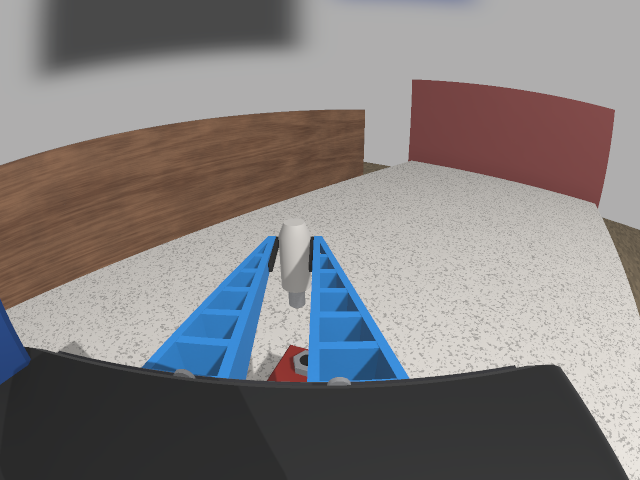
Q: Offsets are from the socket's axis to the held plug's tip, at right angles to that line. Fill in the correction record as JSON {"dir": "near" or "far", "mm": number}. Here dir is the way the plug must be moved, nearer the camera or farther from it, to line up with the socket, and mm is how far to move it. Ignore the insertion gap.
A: {"dir": "near", "mm": 15.5}

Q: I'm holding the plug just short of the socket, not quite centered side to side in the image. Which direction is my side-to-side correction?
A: Rightward.

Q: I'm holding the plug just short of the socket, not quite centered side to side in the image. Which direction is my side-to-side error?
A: Leftward.

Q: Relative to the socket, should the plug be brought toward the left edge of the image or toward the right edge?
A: It should be brought toward the right edge.
